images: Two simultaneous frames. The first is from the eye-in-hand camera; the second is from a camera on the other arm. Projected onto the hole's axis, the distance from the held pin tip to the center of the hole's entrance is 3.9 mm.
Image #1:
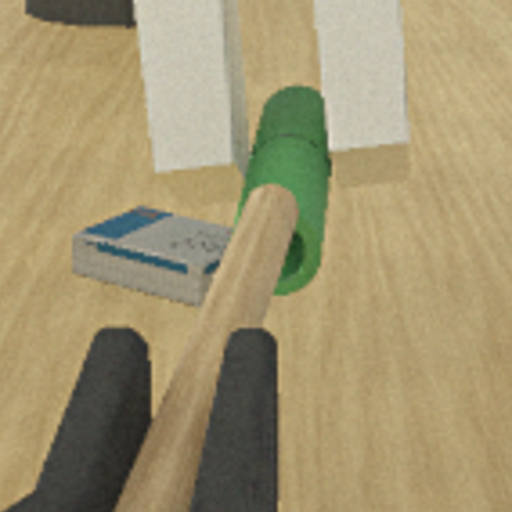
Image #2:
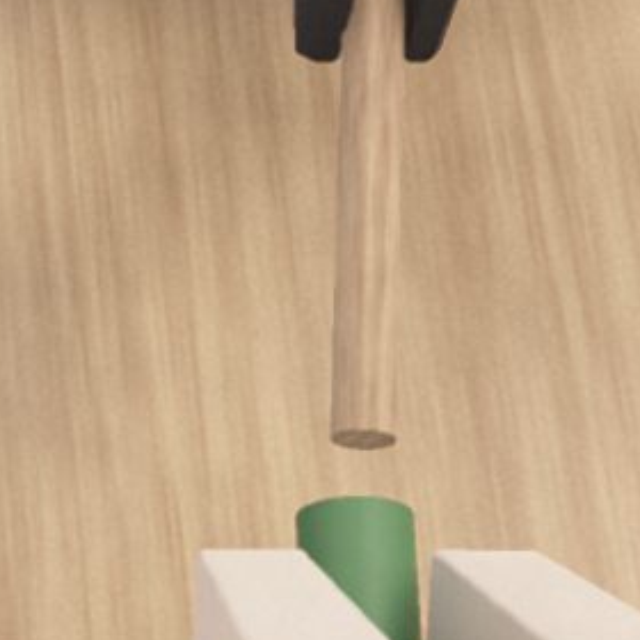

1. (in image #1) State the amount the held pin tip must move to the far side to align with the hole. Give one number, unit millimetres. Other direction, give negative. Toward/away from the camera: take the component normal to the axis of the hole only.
6

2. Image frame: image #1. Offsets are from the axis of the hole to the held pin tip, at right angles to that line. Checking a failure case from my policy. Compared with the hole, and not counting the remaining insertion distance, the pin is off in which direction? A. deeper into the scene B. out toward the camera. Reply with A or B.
B

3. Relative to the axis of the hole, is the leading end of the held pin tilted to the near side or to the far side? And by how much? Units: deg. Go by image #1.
far side, 3.9 degrees

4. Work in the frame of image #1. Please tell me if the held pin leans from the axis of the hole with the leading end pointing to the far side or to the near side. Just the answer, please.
far side
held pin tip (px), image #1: [272, 210]
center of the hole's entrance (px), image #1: [274, 252]
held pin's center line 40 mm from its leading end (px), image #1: [183, 447]
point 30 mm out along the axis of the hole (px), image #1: [240, 447]
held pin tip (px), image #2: [363, 439]
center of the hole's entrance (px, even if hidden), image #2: [354, 516]
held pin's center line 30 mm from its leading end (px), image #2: [371, 90]
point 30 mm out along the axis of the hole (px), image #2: [338, 184]
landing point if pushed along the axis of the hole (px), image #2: [365, 487]
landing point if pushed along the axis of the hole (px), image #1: [275, 191]

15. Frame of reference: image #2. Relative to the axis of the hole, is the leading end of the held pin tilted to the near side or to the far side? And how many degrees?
far side, 3.9 degrees
